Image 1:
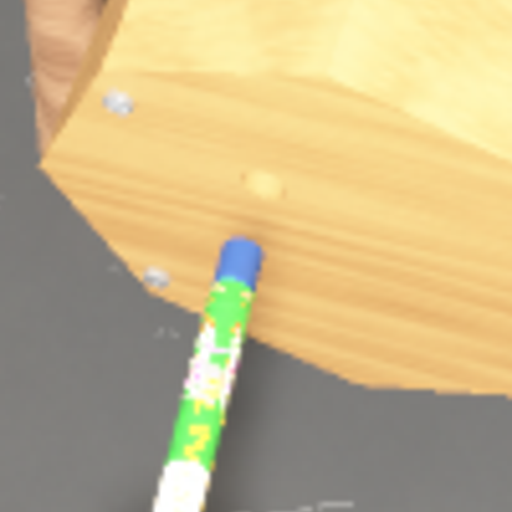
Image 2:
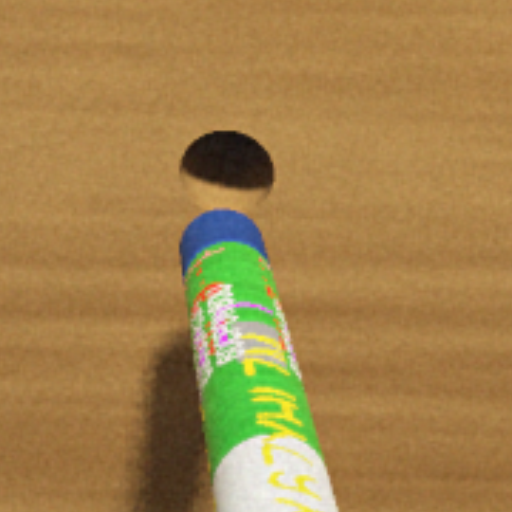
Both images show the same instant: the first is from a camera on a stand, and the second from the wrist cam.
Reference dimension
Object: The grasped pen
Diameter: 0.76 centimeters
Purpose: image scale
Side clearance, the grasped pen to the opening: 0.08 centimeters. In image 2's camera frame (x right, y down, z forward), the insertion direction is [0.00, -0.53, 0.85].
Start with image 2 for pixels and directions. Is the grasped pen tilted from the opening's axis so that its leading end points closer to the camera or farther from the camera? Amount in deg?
11 deg farther
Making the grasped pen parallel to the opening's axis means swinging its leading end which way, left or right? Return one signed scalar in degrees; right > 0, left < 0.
6
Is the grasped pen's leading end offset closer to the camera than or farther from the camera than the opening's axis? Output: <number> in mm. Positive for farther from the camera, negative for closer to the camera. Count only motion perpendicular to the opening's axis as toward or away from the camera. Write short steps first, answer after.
Image 2: leading end at [221, 245], opening at [227, 173]
Image 1: leading end at [243, 247], opening at [263, 185]
Let g be the gap along the axis, d the offset away from image 2's camera, and s the offset to the right in image 2
s ≈ 0.4 mm
In image 2 it looks 6.5 mm out along the axis: 0.45 g + 0.89 d = 6.5
In image 1 it looks 11.7 mm out along the axis: 0.9 g + 0.44 d - 0.05 s = 11.7
Solving: g = 12.6 mm, d = 1.0 mm
So: 1.0
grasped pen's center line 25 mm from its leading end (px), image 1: [215, 358]
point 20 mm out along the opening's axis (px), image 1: [228, 279]
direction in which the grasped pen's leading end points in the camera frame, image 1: [0.14, -0.78, 0.61]
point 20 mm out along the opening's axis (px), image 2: [211, 276]
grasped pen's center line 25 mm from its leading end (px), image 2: [242, 347]
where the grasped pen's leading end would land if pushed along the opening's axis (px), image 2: [230, 182]
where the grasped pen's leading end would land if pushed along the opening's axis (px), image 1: [265, 188]
